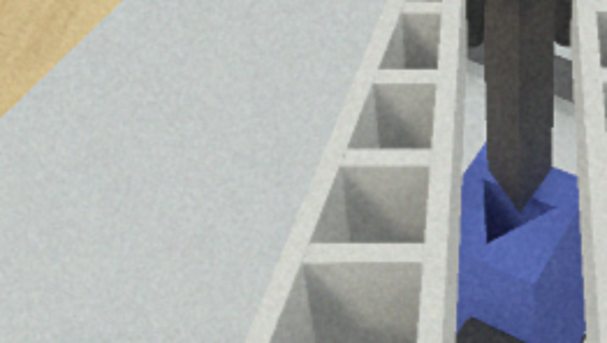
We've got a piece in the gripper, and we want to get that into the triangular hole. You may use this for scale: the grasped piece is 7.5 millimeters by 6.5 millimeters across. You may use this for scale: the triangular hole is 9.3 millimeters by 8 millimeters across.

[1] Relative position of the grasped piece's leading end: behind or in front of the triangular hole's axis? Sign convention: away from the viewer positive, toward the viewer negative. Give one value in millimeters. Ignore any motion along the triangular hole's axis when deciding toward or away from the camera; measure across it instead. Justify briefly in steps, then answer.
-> Leading end at [519, 185], triangular hole at [508, 208]
Gap along the axis ≈ 1.3 mm
Pushed straight in, it lands at [520, 193]
Its miss has a component of 15.3 px away from the viewer
Scale that way ≈ 6.94 px/mm
Offset = 15.3 / 6.94 = 2.2 mm
So: 2.2

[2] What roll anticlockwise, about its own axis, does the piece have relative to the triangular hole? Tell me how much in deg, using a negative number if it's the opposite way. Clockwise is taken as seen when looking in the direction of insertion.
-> 27

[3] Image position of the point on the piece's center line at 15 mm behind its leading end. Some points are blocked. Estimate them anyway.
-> [519, 92]

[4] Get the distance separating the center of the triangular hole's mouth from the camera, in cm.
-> 14.4 cm
